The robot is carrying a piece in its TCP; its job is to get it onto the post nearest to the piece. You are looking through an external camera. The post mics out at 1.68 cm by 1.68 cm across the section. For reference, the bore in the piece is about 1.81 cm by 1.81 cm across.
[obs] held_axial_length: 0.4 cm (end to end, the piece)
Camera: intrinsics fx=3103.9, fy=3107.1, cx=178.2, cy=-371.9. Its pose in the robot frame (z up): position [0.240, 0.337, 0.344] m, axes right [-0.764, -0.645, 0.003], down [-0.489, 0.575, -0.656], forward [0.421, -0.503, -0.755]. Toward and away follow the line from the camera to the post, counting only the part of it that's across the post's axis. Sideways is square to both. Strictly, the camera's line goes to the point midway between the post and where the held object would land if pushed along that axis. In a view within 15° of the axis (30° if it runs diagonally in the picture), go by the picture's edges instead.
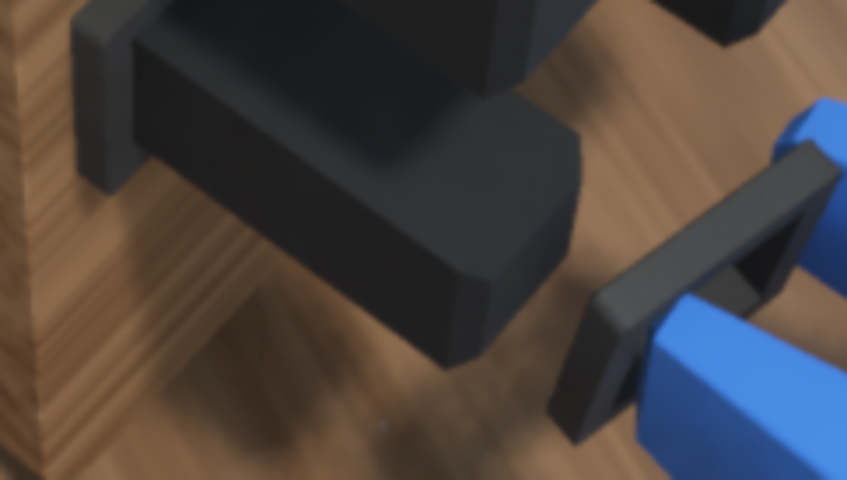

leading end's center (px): (674,276)
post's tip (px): (531,267)
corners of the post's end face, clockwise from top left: (583,176), (568,254), (480,357), (492,281)
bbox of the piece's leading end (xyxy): [541, 131, 813, 414]
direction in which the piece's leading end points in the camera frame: [-0.60, -0.67, 0.44]
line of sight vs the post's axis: 77 degrees
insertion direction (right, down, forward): [-0.76, -0.49, 0.42]
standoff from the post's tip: 0.81 cm
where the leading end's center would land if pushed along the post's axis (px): (597,222)
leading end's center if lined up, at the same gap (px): (610,324)

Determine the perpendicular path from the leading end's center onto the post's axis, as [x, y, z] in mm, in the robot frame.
[0.0, 10.8, 6.8]

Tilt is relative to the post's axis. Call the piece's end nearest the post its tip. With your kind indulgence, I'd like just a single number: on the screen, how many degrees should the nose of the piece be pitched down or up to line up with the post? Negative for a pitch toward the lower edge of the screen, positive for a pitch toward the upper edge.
-14°

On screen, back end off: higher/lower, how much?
Lower, 14°

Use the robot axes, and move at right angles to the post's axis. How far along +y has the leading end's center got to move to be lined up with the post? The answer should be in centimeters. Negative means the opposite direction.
1.08

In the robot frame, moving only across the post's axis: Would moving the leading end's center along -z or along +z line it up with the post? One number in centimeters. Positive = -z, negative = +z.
-0.68

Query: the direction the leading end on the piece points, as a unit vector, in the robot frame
[0.97, -0.22, 0.10]

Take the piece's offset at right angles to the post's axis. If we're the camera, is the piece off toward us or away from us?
away from us

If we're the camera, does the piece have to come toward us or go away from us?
toward us
